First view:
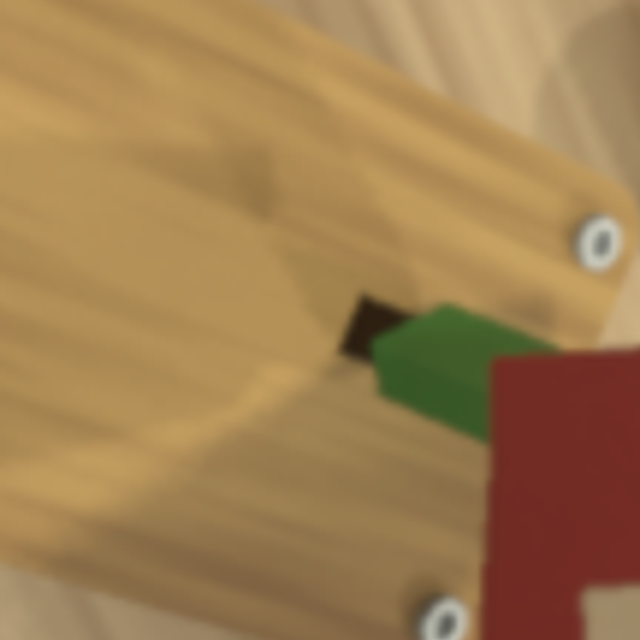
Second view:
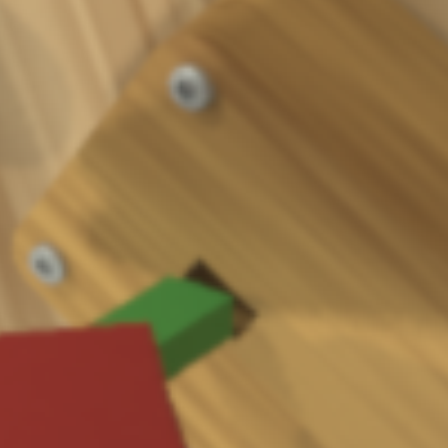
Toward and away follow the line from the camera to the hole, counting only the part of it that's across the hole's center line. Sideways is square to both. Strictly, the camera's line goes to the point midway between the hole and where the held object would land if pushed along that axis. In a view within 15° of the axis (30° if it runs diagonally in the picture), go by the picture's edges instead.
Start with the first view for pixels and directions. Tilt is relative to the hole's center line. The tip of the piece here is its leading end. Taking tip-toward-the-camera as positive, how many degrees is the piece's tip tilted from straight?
9 degrees
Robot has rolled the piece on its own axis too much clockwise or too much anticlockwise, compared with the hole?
anticlockwise
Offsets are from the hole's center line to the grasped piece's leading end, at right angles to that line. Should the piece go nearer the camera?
Yes
